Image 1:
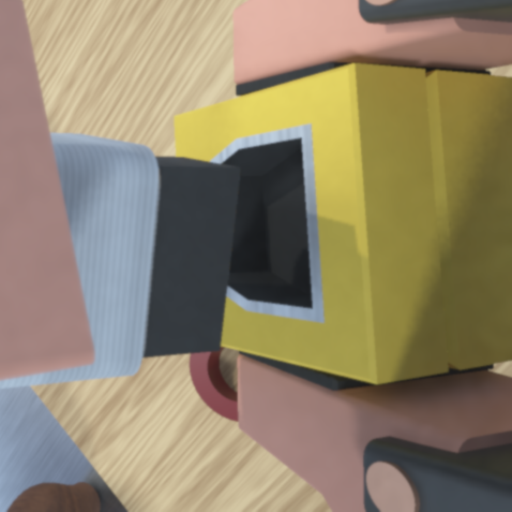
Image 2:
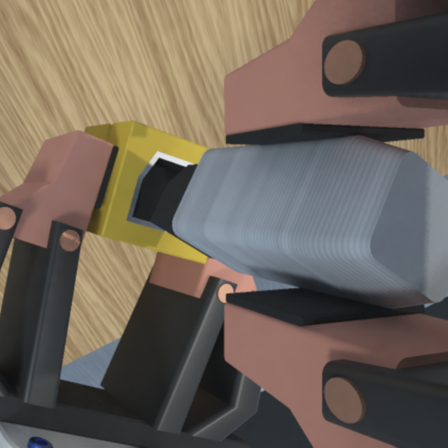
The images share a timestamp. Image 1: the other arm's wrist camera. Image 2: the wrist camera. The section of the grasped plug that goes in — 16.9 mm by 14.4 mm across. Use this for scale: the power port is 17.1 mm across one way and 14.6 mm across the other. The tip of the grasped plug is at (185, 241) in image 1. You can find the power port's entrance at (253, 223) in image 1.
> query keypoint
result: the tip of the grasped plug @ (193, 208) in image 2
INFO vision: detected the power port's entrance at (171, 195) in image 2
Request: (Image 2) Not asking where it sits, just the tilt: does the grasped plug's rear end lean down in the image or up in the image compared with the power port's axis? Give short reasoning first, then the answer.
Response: Leading end at (193, 208)
30 mm back along its center line: (325, 220)
If it were straight, that would be at (320, 230)
The difference has a component of 10.6 px up in the image
At about 6.76 px/mm, that's 10.6 / 6.76 = 1.6 mm
Its rear end leans asin(1.6 / 30) = 3° that way, so its leading end points down in the image
Final answer: Up
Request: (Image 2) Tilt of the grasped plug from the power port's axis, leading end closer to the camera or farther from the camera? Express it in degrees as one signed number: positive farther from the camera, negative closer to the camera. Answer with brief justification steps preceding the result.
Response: Leading end at (193, 208)
30 mm back along its center line: (325, 220)
If it were straight, that would be at (320, 230)
The difference has a component of 3.7 px farther from the camera
At about 5.06 px/mm, that's 3.7 / 5.06 = 0.7 mm
Its rear end leans asin(0.7 / 30) = 1° that way, so its leading end points closer to the camera
Final answer: -1
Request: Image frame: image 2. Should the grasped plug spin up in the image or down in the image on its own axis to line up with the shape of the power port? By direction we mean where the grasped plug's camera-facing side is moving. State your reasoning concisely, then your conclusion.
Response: Across its leading end, its midline runs from (179, 240) to (207, 178)
Matched to the power port, that would run from (185, 242) to (201, 175)
So it's rolled about 13° up in the image
Final answer: Down
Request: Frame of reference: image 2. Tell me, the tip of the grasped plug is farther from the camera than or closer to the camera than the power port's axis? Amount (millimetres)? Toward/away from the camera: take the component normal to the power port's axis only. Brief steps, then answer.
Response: Image 2: leading end at (193, 208), power port at (171, 195)
Image 1: leading end at (185, 241), power port at (253, 223)
Let g be the gap along the axis, d the offset away from image 2's camera, and s the offset downward in image 2
s ≈ 2.2 mm
In image 2 it looks 4.7 mm out along the axis: 0.56 g + 0.83 d - 0.01 s = 4.7
In image 1 it looks 1.6 mm across the axis (down is positive): -0.99 d - 0.12 s = 1.6
Solving: g = 11.2 mm, d = -1.9 mm
Final answer: Closer, 1.9 mm
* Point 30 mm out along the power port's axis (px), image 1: (0, 233)
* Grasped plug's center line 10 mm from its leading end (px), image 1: (95, 244)
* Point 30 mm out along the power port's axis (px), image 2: (273, 208)
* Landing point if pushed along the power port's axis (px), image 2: (163, 203)
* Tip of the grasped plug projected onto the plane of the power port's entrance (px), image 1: (270, 237)
